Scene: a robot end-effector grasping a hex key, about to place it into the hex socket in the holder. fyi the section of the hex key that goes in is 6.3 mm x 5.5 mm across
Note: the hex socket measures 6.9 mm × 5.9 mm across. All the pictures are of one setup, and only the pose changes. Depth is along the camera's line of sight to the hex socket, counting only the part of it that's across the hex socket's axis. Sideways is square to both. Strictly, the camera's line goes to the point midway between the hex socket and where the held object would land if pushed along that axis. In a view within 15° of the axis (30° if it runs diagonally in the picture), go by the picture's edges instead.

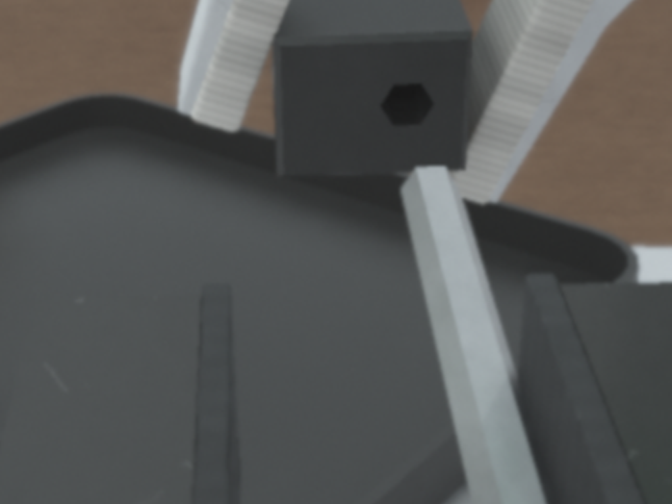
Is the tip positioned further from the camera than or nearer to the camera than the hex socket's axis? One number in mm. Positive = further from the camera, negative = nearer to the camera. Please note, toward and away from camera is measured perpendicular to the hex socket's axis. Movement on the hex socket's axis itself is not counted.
0
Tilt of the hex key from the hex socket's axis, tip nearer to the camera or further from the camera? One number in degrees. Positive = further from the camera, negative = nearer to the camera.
0
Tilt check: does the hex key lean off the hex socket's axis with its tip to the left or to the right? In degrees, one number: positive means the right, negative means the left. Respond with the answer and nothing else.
0
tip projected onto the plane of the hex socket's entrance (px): (407, 104)
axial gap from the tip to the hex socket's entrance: 19 mm

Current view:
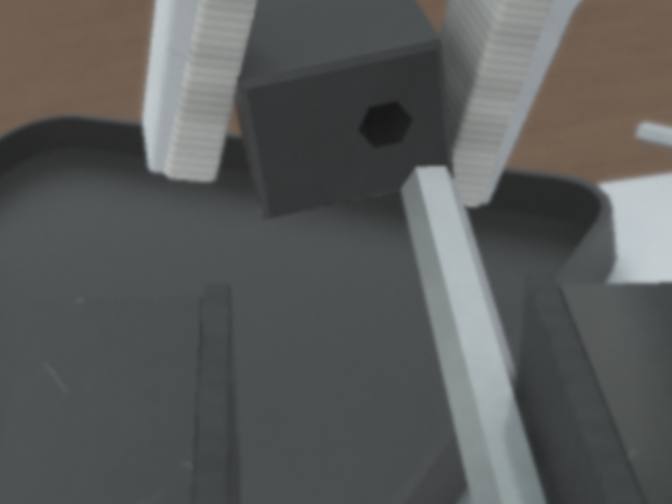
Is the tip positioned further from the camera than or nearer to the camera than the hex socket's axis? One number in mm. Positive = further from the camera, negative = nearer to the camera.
+1
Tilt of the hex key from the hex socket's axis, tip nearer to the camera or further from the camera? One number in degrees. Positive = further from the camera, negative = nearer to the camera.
+4
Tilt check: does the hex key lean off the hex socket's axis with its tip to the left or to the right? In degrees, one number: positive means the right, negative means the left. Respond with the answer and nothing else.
+6
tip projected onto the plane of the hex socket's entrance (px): (399, 127)
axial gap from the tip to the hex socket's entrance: 13 mm

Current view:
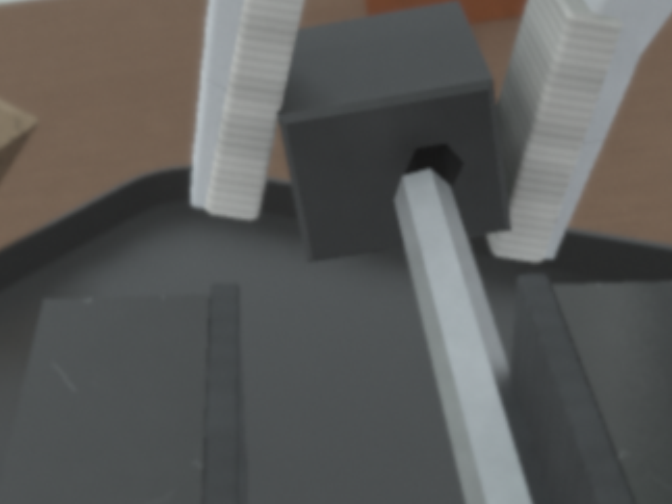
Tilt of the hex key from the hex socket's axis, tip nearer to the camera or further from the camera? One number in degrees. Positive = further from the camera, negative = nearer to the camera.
-1
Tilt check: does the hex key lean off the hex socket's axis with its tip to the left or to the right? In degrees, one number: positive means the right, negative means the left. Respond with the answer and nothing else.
0
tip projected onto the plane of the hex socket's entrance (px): (416, 171)
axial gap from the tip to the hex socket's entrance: 5 mm

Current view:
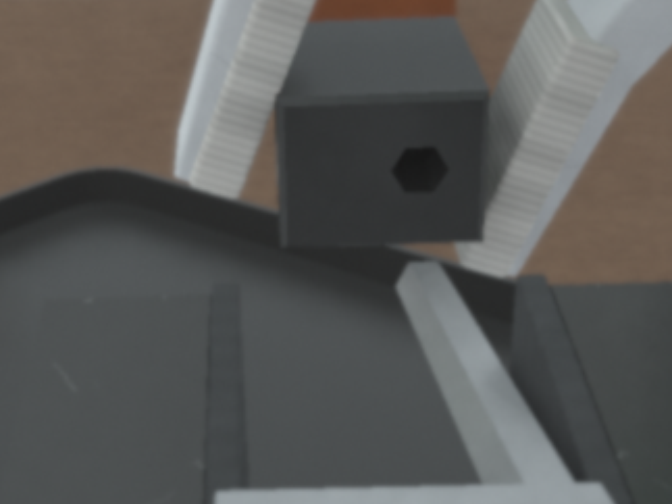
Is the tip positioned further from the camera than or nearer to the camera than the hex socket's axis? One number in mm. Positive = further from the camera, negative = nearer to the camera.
+10
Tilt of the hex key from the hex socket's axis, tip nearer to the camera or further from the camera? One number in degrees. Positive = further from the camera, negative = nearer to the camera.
+17
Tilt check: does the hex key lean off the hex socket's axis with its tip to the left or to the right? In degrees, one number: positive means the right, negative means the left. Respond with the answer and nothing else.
-4
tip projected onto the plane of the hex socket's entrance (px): (413, 244)
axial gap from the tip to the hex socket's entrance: 9 mm

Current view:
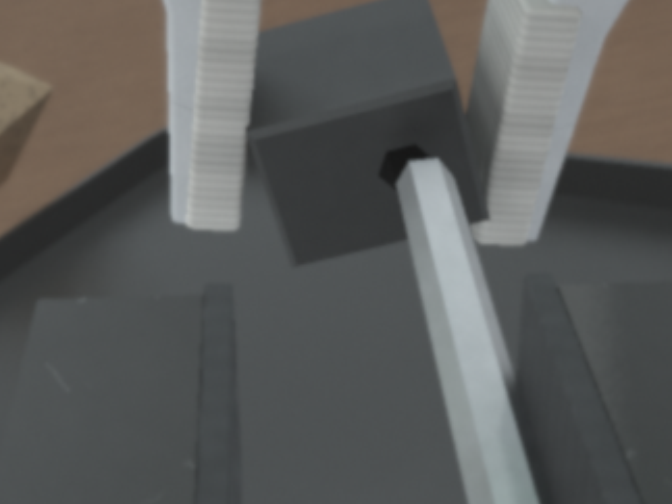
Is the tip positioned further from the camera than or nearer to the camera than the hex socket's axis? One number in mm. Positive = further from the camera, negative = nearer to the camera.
-1
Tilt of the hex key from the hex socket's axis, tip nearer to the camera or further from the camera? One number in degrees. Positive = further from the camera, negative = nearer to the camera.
0
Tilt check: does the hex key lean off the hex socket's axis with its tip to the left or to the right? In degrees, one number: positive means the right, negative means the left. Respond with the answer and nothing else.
0
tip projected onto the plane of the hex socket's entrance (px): (418, 155)
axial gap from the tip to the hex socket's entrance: 5 mm

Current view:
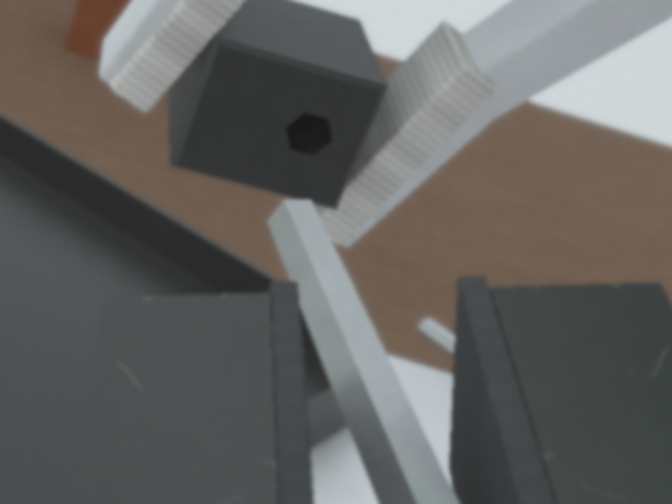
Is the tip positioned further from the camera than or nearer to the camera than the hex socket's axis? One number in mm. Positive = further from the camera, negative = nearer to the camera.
-4
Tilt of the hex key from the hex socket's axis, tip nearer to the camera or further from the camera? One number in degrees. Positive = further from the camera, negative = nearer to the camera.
+3
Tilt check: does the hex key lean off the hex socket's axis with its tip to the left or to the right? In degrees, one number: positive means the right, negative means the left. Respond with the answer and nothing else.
-6
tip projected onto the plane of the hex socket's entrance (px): (272, 111)
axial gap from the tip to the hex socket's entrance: 28 mm

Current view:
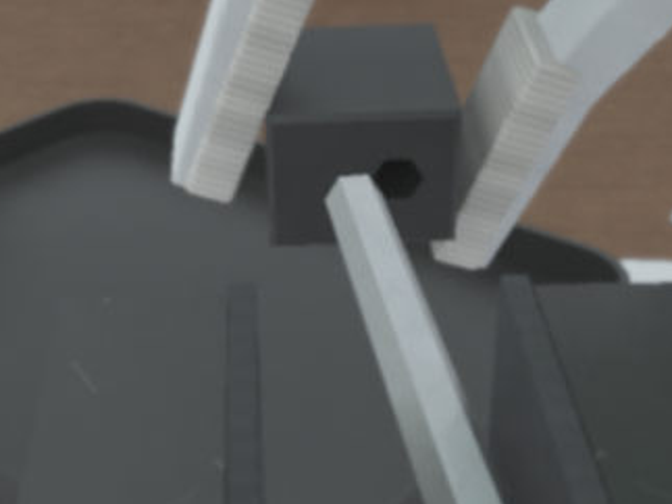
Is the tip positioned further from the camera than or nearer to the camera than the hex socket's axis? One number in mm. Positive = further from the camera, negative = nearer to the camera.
-10
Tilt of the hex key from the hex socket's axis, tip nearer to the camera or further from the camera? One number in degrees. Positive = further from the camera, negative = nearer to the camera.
+2
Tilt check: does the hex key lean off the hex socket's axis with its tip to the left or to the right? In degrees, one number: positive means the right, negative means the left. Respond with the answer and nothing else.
-6
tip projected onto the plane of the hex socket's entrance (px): (341, 118)
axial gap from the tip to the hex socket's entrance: 17 mm

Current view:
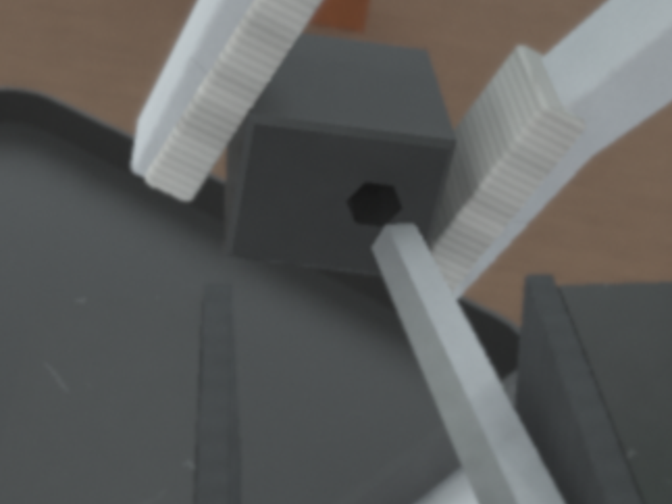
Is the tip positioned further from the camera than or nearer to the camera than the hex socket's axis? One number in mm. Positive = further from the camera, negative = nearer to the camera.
+1
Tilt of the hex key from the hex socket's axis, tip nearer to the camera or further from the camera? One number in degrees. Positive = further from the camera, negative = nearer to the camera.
+13
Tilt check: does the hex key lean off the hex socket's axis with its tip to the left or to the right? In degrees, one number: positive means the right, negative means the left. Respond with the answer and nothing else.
-5
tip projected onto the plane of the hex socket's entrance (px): (391, 209)
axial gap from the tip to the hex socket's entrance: 8 mm
